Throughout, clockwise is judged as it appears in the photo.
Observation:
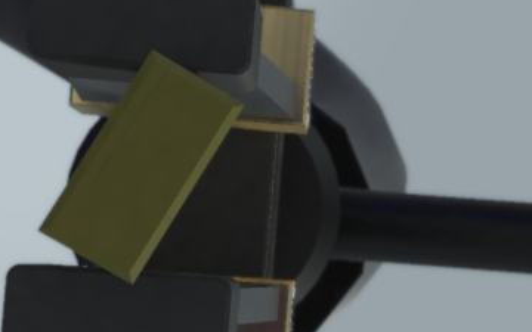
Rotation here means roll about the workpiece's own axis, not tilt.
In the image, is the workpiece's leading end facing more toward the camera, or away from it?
Toward
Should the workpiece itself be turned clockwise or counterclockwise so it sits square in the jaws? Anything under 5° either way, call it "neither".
Counterclockwise
